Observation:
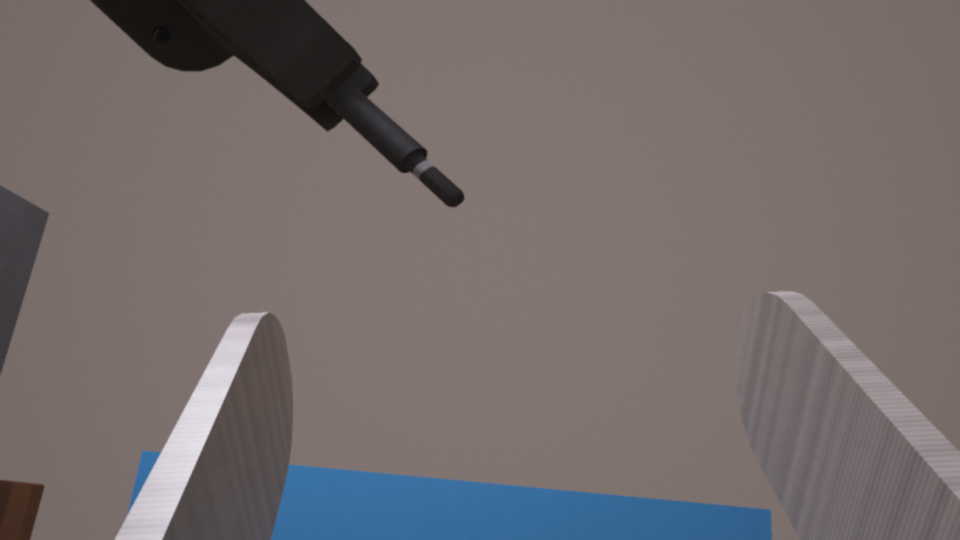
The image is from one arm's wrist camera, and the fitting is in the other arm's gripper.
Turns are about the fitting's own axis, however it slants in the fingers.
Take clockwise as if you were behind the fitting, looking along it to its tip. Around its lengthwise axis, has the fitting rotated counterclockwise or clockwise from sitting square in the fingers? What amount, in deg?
15° counterclockwise
